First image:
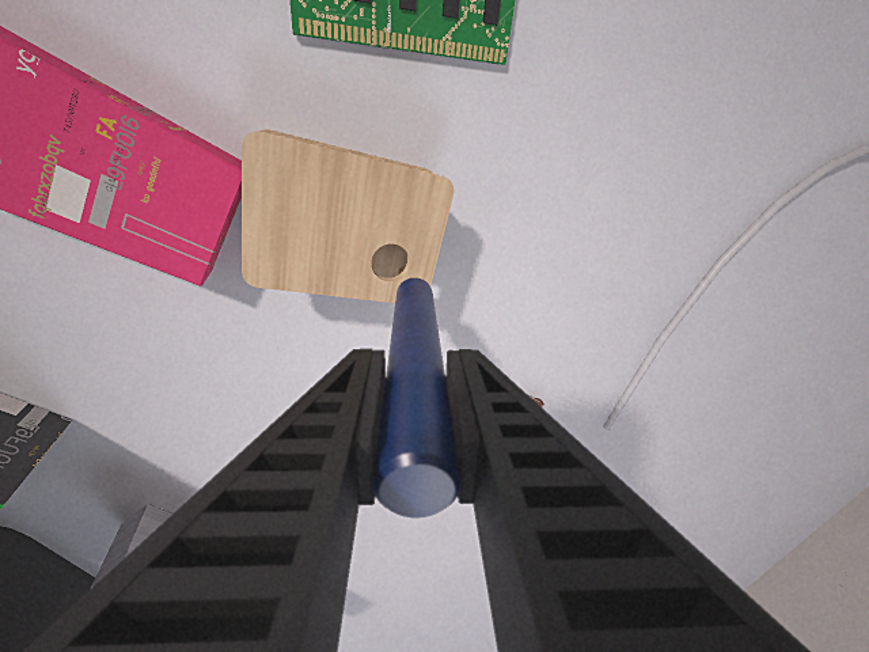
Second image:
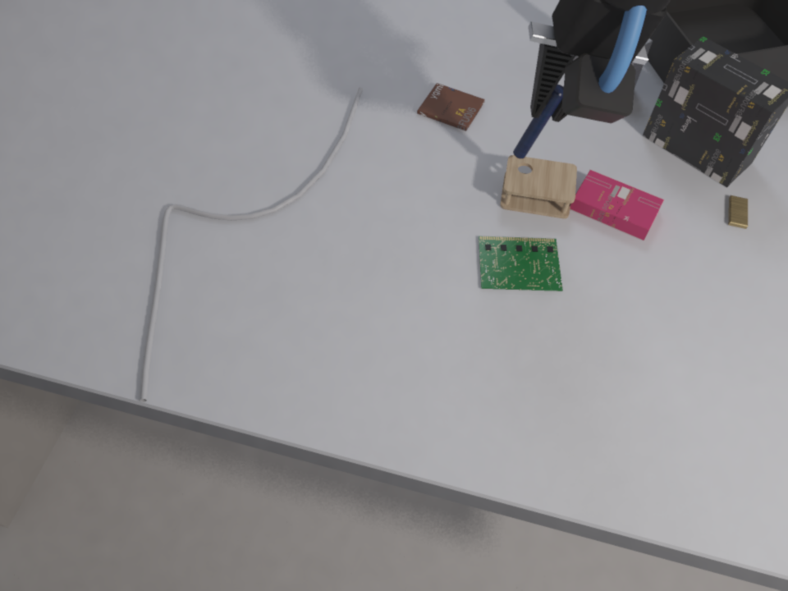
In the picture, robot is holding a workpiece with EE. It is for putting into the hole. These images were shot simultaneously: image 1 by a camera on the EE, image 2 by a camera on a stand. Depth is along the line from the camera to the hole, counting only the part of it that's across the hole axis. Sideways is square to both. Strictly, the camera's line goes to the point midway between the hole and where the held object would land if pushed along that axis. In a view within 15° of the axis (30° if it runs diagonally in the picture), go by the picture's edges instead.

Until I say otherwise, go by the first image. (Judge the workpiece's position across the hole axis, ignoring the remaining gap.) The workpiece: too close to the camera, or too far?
Too far
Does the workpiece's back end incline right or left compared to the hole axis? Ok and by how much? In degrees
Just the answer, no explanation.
9° left
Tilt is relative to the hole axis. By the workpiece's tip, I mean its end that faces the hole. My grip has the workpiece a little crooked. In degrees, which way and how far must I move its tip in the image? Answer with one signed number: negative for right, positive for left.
9°
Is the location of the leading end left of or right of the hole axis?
Right
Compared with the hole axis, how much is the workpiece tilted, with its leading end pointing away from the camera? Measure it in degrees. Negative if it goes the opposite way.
10
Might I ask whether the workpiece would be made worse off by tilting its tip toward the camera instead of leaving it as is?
No
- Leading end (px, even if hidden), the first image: [414, 294]
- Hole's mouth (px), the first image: [390, 263]
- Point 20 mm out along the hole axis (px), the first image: [401, 284]
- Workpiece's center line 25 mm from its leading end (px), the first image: [415, 322]
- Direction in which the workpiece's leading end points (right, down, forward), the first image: [-0.04, -0.44, 0.90]
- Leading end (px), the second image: [518, 154]
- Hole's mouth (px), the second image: [525, 168]
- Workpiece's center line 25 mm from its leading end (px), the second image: [530, 136]
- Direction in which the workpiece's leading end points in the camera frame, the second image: [-0.24, 0.47, 0.85]
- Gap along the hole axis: 10.0 mm
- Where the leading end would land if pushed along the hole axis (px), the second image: [517, 162]
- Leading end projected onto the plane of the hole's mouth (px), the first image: [408, 283]
